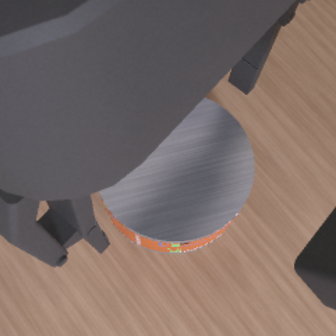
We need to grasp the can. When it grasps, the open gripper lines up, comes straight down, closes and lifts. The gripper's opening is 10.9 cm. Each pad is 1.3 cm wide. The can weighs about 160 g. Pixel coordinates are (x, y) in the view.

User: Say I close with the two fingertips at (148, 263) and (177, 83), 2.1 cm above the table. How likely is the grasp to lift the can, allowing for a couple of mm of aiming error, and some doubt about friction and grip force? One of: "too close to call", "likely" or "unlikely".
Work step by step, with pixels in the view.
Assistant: Way in: clear.
The fingers overlap it by 1.4 cm from their tips.
Width at the pads: 8.4 cm
Once gripped, the pads press on it head-on.
Weight: about 160 g
Center of mass: (172, 174), 0.5 cm horizontally from the middle of where it's gripped
The pads can hold that.
Answer: likely
